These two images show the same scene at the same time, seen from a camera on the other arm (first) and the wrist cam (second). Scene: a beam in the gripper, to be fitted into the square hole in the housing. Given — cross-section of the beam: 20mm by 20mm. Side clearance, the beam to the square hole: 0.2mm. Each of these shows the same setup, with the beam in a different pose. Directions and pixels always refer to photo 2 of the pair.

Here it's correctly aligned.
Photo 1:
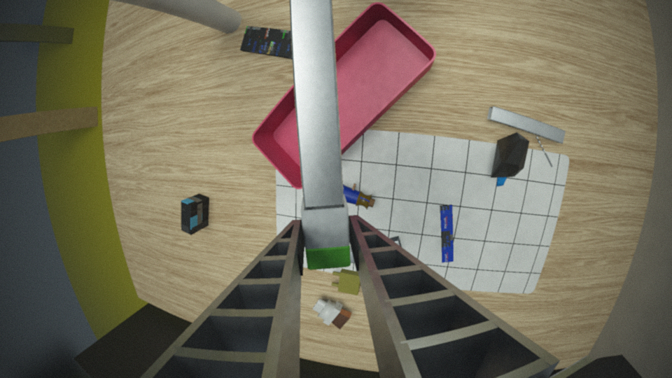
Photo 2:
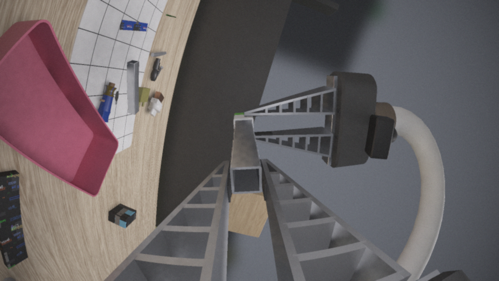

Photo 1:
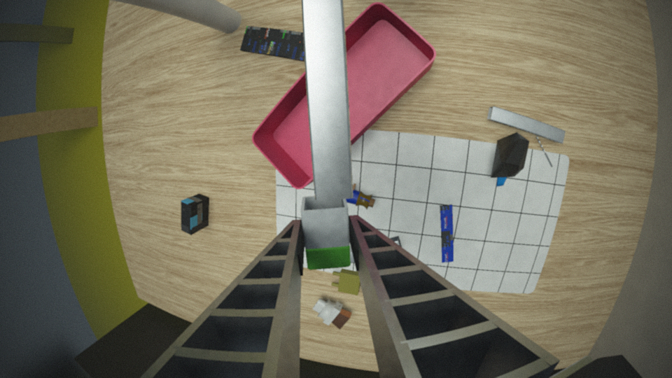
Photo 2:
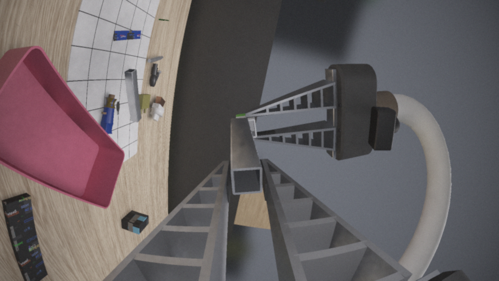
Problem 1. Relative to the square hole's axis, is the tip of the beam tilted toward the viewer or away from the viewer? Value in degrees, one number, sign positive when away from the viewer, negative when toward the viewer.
0

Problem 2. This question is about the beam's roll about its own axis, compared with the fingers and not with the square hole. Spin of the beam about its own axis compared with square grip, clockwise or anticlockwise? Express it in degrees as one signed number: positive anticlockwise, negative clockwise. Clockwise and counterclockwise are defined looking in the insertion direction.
0

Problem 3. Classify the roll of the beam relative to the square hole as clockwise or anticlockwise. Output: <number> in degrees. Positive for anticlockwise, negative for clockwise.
-5

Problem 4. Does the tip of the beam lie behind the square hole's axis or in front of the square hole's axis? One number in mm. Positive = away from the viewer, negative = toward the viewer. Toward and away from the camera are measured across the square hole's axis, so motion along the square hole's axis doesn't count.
-6

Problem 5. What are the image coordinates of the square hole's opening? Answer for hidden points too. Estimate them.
[246, 129]

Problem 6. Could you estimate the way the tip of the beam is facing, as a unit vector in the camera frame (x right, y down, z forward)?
[-0.09, -0.35, 0.93]

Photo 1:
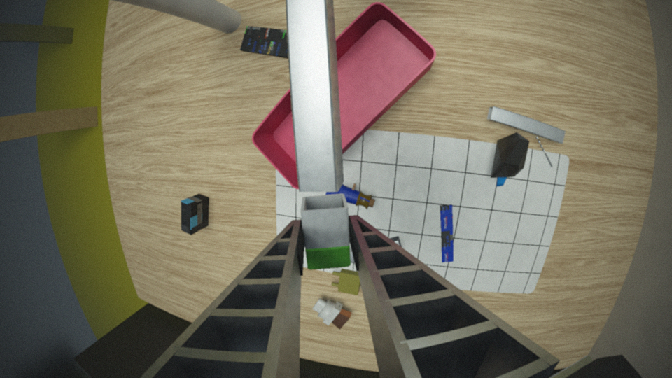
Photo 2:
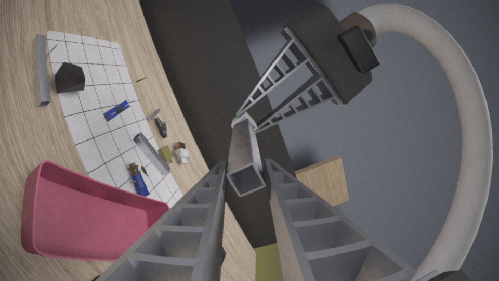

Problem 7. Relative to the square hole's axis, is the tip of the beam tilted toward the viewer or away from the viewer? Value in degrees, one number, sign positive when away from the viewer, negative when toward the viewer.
0

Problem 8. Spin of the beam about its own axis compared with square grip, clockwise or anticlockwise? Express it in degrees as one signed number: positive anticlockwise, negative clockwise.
24

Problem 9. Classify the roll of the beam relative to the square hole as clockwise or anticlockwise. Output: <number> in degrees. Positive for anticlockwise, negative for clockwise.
-14

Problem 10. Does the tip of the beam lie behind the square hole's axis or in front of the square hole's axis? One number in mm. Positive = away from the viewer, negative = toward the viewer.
0

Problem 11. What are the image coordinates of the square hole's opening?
[244, 126]

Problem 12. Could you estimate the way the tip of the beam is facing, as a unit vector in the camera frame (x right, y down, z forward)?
[-0.04, -0.32, 0.95]

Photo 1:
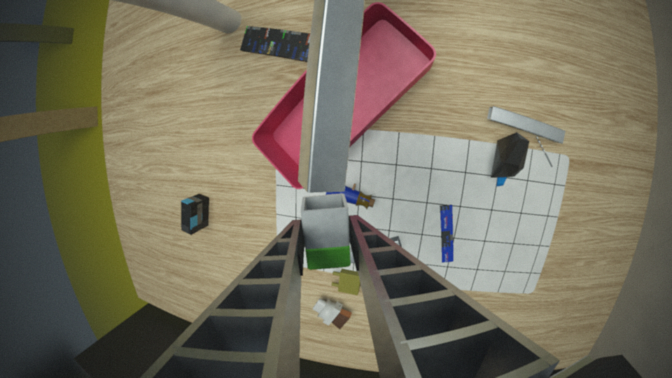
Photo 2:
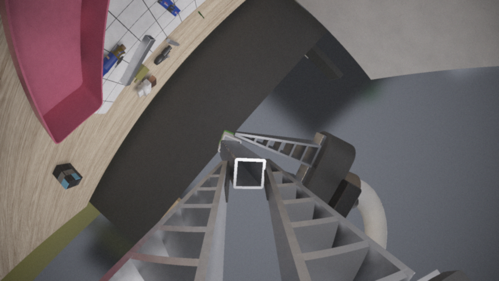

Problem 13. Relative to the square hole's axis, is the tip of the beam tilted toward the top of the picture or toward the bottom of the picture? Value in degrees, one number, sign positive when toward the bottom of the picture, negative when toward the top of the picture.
7

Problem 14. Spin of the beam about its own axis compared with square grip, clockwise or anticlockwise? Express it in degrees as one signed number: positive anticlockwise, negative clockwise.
-7

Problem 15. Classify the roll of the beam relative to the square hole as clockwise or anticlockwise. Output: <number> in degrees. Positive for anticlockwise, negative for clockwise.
18

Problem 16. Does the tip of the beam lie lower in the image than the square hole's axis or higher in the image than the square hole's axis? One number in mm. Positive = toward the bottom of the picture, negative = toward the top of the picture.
0

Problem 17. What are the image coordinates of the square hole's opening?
[229, 146]

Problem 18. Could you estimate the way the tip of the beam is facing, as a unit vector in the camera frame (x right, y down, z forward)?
[-0.21, -0.09, 0.97]
